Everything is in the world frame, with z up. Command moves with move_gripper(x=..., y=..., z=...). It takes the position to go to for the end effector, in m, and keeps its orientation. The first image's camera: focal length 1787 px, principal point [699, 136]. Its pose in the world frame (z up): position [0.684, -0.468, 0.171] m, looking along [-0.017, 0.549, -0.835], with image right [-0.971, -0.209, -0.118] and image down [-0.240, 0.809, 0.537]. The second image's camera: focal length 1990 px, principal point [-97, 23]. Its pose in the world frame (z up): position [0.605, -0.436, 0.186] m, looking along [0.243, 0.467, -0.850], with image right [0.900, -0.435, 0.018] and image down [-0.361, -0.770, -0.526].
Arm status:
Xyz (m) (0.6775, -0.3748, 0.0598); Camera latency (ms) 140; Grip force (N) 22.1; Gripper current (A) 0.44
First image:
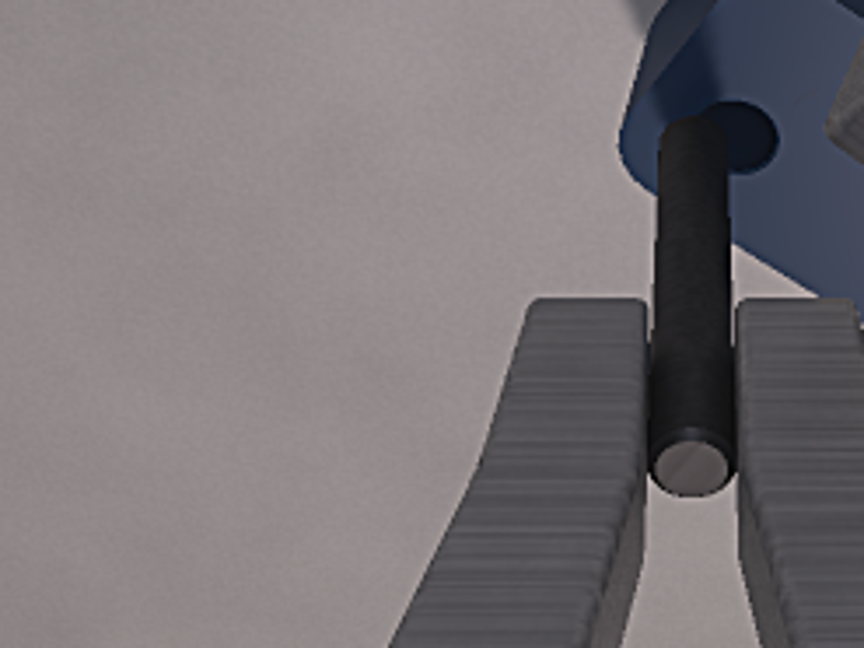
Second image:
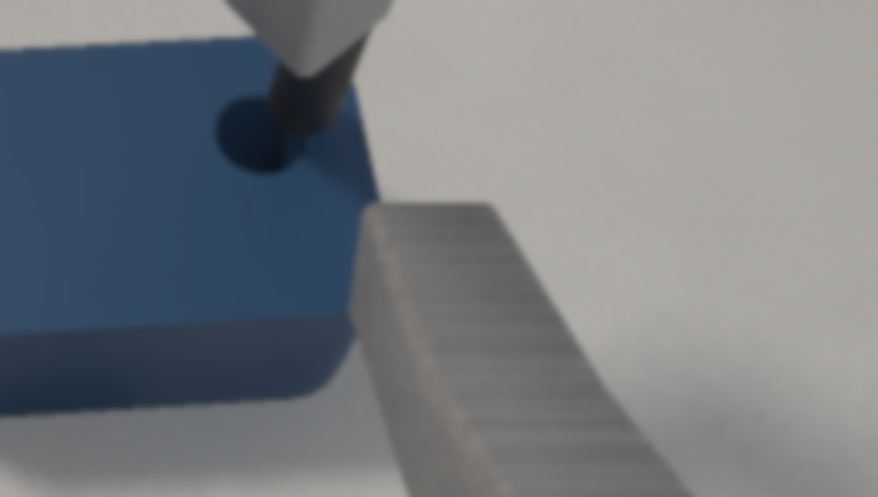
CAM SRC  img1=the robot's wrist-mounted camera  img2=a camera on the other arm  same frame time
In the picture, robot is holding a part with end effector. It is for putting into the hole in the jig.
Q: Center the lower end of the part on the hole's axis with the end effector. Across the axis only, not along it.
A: move_gripper(x=0.6735, y=-0.3747, z=0.0598)
